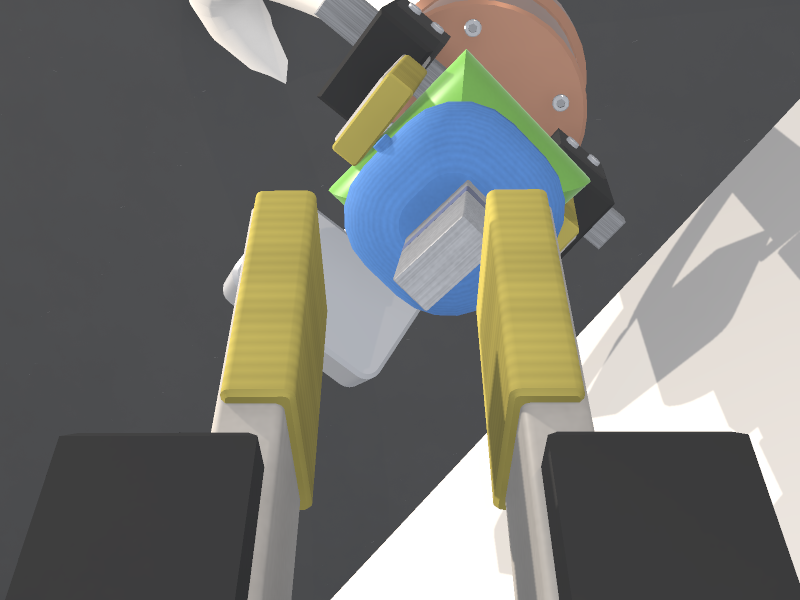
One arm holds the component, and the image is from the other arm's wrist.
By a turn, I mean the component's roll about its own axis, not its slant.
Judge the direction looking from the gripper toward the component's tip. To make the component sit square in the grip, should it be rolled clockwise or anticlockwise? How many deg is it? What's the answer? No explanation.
6 deg clockwise
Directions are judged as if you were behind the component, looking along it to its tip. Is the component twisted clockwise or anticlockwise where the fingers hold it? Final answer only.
Anticlockwise
